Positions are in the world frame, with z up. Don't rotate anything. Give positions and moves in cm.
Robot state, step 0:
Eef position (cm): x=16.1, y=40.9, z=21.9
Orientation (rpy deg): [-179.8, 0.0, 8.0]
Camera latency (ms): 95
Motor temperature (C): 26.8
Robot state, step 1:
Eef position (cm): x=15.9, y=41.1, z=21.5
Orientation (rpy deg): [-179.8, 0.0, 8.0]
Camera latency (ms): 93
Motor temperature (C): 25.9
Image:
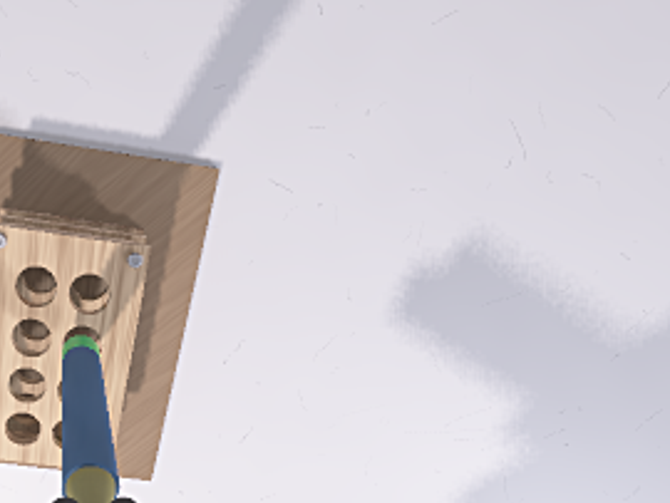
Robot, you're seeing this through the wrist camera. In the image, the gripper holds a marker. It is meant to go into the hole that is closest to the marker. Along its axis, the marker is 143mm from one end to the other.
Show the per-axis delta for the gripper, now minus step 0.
x=-0.2, y=0.2, z=-0.4
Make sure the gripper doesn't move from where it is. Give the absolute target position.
x=15.9, y=41.1, z=21.5
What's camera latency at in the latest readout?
93 ms
